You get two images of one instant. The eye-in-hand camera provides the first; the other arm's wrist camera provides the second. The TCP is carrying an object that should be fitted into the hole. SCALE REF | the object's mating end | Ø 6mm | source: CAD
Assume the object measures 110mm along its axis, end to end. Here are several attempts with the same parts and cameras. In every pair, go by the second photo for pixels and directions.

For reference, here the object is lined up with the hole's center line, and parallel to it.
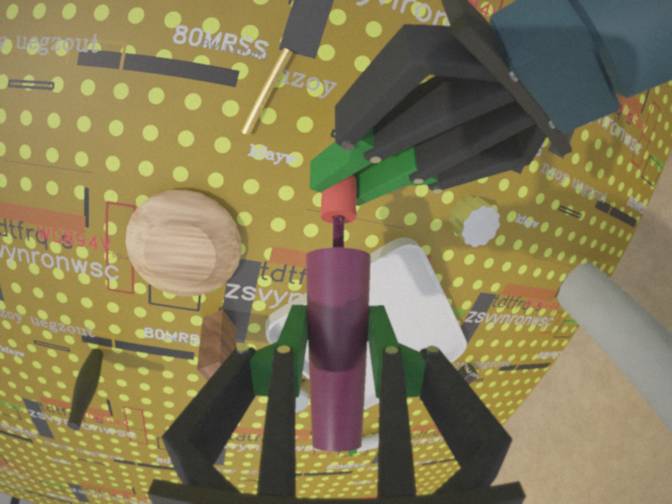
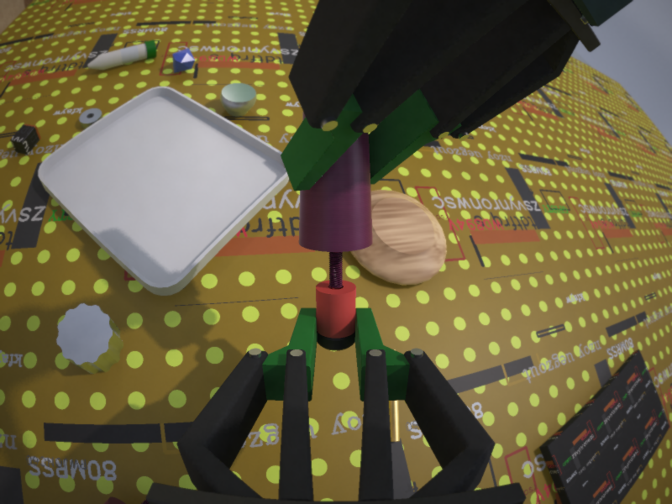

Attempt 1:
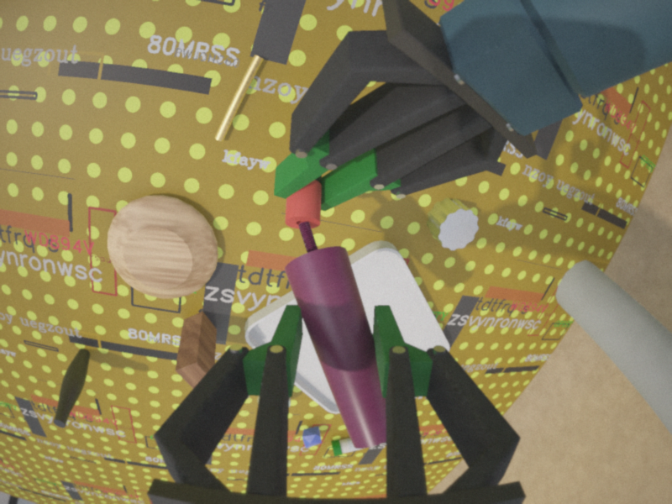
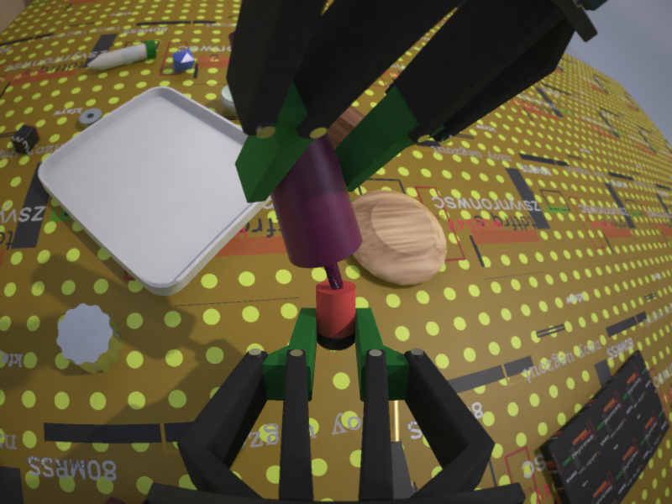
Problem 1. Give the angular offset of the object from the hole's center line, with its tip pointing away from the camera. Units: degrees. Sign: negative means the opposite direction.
13
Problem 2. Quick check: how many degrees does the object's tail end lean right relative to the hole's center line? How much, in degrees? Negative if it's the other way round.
-14

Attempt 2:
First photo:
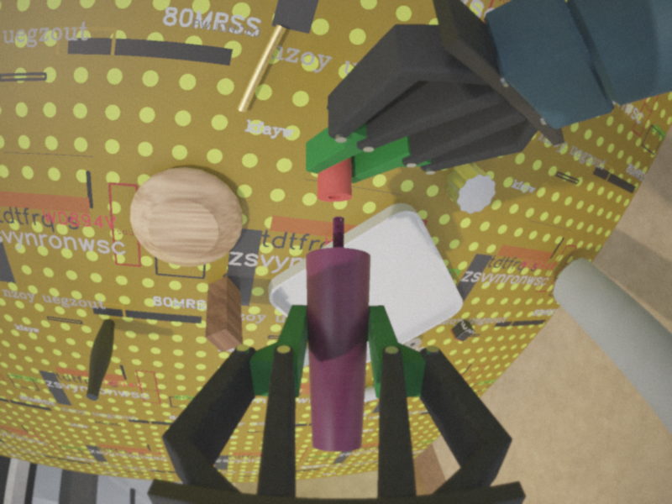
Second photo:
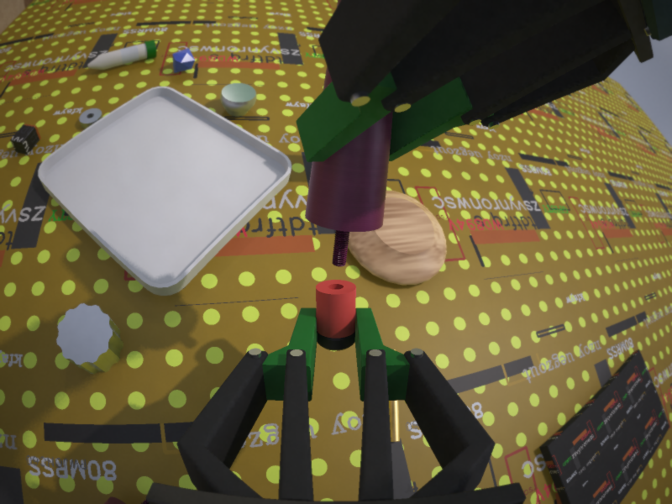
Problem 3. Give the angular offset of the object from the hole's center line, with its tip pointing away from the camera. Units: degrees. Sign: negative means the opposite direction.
7
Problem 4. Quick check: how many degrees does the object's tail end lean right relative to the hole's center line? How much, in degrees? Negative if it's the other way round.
6
